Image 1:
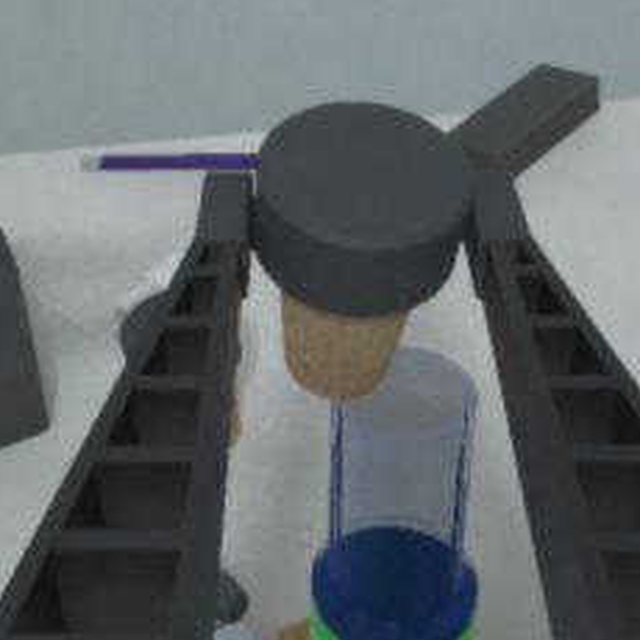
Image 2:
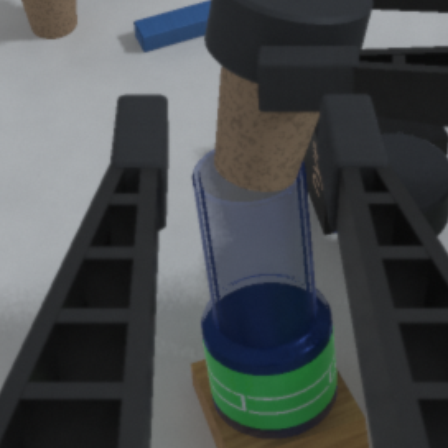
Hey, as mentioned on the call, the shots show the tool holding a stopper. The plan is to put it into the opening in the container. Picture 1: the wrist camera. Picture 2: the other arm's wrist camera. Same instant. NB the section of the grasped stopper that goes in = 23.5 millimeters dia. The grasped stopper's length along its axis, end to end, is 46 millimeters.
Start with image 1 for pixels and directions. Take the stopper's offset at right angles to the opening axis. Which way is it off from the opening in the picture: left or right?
Left
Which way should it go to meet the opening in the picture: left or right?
Right
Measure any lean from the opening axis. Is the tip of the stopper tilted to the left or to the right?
The tip is tilted to the left.
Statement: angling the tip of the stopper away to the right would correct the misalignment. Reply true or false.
true
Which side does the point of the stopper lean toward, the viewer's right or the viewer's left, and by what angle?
The viewer's left, 5.6°
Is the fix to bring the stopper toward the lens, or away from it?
Away from the lens, 4 mm.
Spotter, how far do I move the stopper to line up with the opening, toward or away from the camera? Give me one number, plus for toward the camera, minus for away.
-4 mm
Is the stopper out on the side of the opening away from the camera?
No
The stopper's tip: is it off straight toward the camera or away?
Away, by 14.9°.
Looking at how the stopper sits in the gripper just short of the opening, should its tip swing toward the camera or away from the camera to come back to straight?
Its tip should swing 14.9° toward the camera.
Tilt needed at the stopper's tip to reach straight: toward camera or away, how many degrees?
Toward, 14.9°
